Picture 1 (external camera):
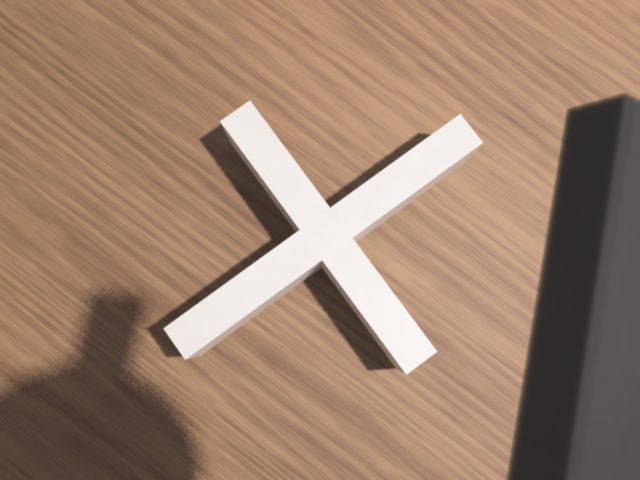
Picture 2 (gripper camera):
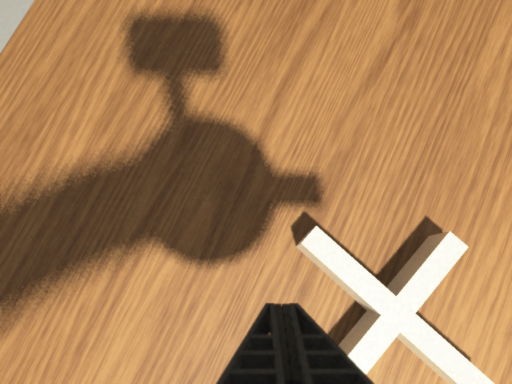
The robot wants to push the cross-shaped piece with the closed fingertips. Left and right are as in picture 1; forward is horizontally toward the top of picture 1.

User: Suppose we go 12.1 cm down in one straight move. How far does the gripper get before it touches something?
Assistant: All the way
